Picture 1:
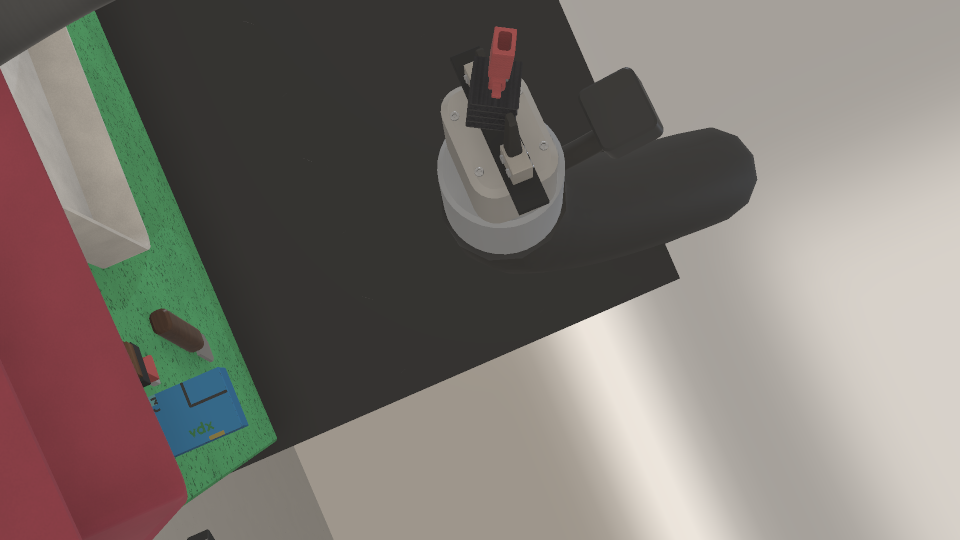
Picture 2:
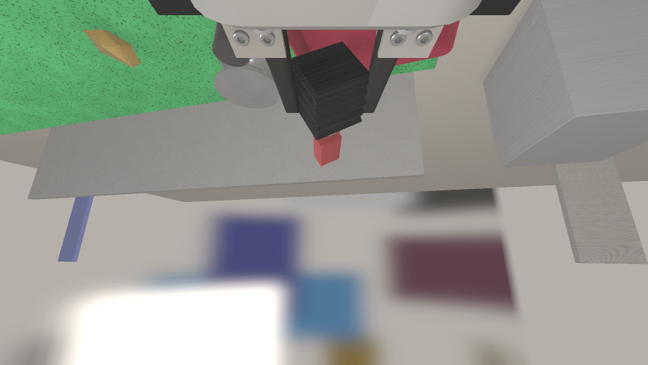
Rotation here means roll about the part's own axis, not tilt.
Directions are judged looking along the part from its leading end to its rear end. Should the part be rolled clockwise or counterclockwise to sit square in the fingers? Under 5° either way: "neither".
counterclockwise
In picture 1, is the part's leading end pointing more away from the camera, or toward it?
toward
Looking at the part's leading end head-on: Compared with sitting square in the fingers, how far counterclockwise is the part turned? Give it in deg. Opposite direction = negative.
-28
